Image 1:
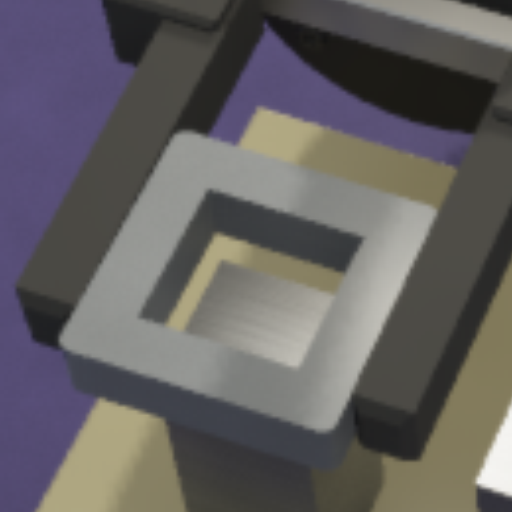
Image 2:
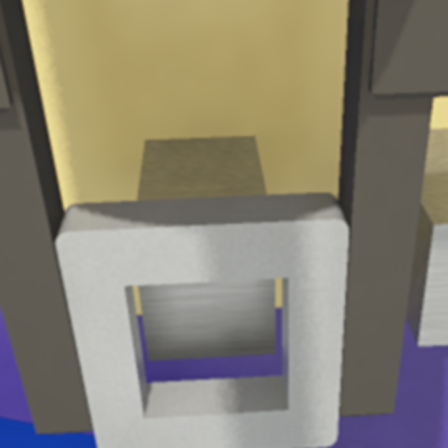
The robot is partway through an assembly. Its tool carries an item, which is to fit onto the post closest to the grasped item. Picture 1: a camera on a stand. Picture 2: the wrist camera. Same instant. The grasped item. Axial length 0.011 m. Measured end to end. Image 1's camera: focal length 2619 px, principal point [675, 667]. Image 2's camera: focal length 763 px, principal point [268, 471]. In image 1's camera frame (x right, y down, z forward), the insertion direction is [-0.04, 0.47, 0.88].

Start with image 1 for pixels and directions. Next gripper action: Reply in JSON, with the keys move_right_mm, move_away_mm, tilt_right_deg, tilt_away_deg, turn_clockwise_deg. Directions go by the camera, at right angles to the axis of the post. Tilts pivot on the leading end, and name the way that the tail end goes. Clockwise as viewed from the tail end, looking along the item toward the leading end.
{"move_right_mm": -0.1, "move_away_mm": 0.4, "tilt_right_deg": 0, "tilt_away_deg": 0, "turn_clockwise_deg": 0}
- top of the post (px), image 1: [262, 342]
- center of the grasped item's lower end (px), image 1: [259, 320]
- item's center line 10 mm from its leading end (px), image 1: [252, 279]
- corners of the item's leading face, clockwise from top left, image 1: [186, 173], [444, 254], [336, 476], [66, 388]
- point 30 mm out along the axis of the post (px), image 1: [241, 219]
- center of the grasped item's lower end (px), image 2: [210, 319]
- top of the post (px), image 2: [208, 299]
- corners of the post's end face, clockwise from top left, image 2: [131, 238], [274, 232], [275, 354], [148, 360]
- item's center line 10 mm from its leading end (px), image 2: [212, 349]
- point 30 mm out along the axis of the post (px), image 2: [211, 397]
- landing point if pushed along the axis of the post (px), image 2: [209, 301]
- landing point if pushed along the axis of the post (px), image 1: [263, 344]
